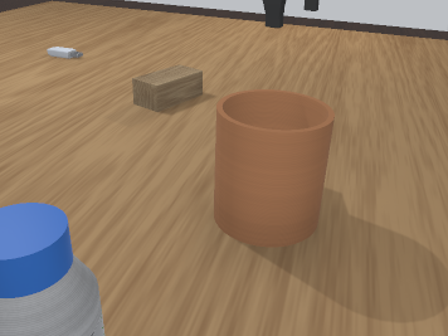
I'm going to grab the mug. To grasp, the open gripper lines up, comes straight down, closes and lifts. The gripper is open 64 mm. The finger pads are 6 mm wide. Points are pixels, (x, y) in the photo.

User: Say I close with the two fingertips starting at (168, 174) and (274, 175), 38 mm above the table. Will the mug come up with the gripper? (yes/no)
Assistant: yes
